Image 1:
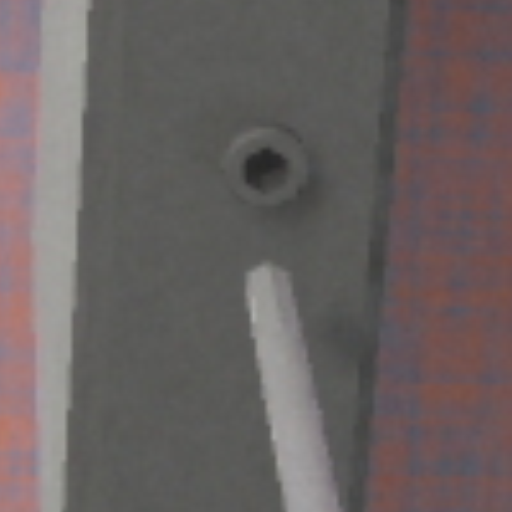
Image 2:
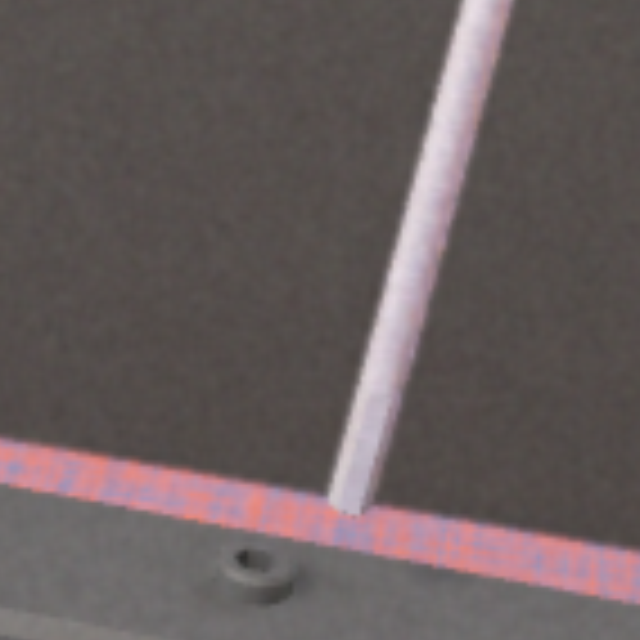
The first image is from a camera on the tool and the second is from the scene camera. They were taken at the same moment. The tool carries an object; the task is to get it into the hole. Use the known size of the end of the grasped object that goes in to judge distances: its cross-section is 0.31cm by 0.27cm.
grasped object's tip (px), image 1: (267, 281)
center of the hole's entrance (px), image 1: (266, 171)
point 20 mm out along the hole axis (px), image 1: (288, 279)
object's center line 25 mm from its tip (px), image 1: (303, 464)
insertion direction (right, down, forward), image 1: [-0.22, -0.36, 0.91]
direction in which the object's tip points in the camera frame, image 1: [-0.23, -0.43, 0.87]
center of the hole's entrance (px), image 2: (257, 560)
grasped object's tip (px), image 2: (348, 507)
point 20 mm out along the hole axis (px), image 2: (297, 318)
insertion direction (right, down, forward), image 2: [-0.09, 0.87, 0.48]
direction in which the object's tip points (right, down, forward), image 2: [-0.17, 0.87, 0.47]
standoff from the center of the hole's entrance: 5.8 mm
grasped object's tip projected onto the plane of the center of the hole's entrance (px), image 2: (336, 575)
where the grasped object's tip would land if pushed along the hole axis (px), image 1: (261, 250)

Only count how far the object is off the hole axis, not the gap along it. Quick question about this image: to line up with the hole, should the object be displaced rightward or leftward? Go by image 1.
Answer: It should be displaced rightward.

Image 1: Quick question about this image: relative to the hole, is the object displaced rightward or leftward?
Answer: It's displaced leftward.

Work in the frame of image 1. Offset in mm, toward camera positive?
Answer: -5.6 mm

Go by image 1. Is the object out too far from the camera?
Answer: Yes

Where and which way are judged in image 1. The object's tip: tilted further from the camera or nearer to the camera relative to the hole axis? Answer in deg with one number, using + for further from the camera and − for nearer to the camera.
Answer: -5

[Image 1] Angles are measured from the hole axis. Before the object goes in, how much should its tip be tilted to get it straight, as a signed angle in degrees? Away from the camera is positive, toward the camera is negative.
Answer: +5°

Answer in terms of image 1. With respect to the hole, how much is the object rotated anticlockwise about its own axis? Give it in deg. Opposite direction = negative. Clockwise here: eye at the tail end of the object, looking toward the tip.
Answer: 2

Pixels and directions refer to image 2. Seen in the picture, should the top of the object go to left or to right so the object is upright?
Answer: left

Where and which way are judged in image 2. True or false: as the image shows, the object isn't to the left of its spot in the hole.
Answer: True

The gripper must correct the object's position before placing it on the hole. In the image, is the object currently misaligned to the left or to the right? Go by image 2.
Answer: To the right

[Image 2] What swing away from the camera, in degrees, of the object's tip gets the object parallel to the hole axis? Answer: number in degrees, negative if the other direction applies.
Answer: 1
